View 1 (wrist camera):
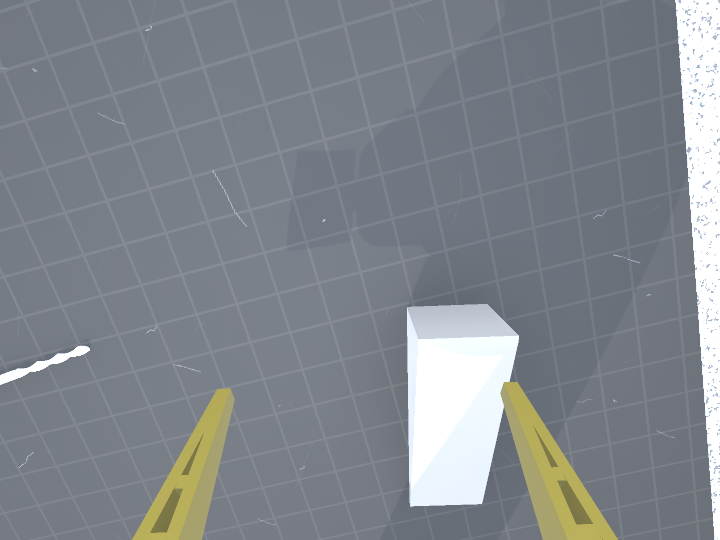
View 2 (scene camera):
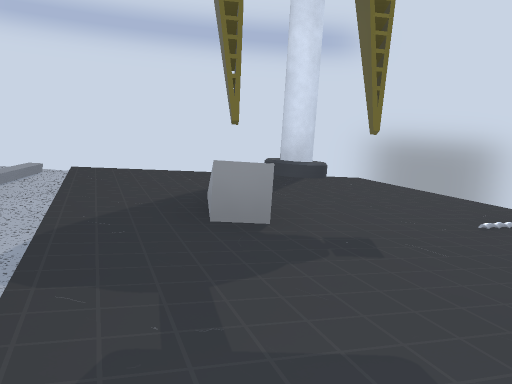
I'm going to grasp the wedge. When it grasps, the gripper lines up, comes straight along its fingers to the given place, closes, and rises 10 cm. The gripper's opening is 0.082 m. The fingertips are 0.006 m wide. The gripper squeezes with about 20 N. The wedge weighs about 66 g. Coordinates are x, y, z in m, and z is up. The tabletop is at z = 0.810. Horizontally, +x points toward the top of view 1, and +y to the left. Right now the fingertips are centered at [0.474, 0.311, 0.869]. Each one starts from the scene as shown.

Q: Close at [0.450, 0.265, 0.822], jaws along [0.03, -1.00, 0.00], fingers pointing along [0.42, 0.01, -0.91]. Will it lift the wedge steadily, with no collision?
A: Yes

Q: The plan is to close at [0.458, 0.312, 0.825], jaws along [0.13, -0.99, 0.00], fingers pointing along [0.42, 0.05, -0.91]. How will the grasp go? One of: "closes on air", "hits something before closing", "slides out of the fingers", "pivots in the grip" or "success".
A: hits something before closing

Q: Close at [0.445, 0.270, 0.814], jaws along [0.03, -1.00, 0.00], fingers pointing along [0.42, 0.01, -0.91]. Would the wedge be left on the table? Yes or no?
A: No

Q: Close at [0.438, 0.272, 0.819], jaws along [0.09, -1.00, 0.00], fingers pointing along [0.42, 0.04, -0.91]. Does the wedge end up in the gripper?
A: Yes.

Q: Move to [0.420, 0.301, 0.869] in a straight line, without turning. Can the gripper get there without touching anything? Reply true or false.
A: true

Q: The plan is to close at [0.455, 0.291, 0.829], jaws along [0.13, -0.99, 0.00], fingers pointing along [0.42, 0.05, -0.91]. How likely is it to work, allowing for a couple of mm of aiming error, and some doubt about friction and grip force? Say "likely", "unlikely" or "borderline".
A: likely

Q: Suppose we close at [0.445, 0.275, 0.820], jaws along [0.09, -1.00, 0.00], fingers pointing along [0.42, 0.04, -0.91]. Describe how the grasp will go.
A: It's held firmly, and lifts cleanly.

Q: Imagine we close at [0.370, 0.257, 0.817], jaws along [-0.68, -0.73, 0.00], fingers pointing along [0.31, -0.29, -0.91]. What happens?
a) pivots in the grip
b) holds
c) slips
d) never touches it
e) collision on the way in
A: e

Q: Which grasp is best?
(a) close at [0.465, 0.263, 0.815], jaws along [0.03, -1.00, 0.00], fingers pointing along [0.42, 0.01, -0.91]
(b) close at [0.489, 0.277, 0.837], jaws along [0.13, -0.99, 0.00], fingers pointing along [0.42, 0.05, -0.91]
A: (a)

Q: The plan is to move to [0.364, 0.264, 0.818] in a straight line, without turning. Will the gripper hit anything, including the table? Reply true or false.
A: false
